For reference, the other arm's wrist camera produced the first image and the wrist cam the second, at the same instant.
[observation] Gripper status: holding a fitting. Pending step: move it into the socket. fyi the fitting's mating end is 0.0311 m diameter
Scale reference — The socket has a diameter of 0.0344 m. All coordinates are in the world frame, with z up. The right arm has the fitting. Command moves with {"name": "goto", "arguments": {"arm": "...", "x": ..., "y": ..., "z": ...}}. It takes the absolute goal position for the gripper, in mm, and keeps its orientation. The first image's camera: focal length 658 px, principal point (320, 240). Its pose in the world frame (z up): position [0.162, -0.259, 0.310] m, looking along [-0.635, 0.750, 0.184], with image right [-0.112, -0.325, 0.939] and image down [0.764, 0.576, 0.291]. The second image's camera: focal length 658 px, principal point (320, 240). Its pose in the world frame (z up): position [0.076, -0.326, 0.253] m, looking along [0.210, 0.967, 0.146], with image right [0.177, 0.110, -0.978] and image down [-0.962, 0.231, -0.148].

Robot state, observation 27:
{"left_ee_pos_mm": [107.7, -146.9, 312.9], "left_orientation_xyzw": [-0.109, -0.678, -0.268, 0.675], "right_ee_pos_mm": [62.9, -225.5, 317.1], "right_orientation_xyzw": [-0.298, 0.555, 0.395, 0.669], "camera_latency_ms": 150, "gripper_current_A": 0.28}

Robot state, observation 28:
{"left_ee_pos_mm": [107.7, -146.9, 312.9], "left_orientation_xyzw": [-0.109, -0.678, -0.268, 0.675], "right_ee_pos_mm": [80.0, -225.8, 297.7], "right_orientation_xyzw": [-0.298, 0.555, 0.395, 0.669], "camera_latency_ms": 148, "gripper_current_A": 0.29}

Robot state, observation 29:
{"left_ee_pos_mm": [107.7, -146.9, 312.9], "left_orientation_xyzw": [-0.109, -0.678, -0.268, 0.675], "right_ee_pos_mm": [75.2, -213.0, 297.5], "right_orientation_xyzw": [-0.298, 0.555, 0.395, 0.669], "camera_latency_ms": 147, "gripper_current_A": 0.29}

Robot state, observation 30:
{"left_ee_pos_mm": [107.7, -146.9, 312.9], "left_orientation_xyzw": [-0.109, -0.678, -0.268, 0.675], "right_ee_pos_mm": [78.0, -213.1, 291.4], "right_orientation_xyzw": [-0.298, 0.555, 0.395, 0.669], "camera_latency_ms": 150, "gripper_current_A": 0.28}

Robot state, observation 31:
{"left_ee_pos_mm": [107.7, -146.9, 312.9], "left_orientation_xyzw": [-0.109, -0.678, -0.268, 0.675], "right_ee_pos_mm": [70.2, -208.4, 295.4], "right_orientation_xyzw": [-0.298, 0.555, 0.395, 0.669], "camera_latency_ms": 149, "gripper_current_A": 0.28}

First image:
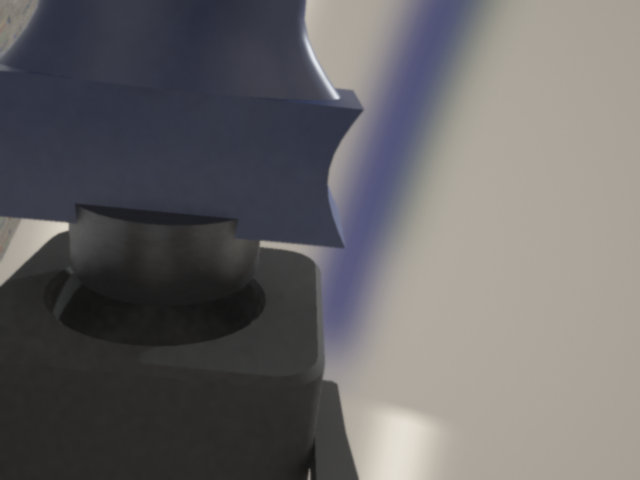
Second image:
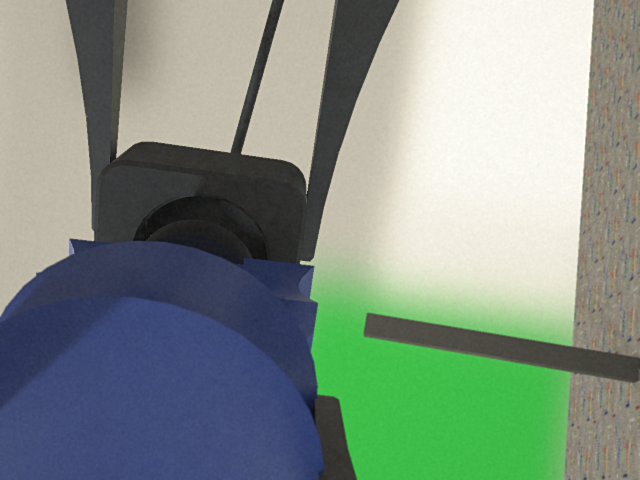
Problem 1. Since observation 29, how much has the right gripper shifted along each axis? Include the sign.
[-5.0, 4.6, -2.1]
